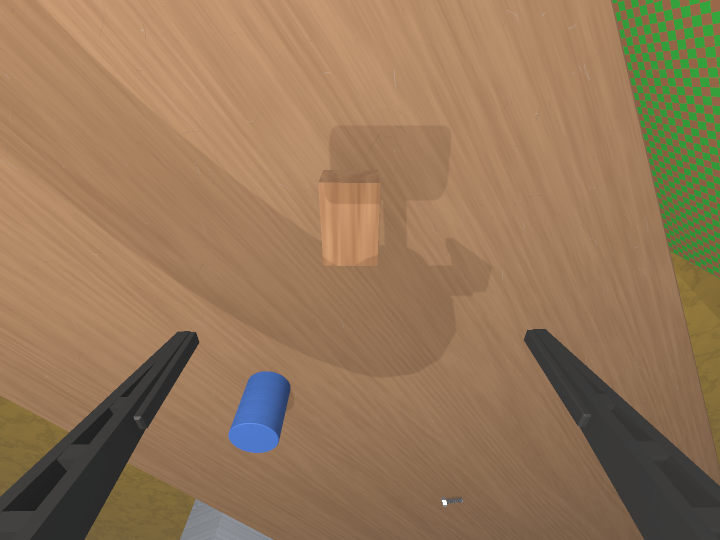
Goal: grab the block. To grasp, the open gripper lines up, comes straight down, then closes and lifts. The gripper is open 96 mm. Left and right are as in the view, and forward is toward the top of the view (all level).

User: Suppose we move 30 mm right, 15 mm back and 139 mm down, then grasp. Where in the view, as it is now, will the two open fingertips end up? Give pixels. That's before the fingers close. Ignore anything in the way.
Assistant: (333, 214) and (473, 212)

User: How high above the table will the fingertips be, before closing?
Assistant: 13 mm

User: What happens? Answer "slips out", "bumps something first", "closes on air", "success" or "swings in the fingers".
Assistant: bumps something first

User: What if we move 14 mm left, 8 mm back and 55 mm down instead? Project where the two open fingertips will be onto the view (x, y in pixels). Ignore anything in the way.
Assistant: (224, 267) and (436, 265)

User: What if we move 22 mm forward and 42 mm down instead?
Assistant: (232, 215) and (490, 213)

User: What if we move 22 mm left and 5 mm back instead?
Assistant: (129, 348) and (448, 346)

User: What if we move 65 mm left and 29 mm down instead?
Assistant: (55, 283) and (313, 281)

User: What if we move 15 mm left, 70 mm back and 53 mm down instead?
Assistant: (244, 367) and (420, 366)

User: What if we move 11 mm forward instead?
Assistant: (188, 307) and (534, 305)

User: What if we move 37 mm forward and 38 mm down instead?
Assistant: (219, 176) and (503, 174)

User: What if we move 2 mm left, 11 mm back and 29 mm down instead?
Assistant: (233, 307) and (479, 305)
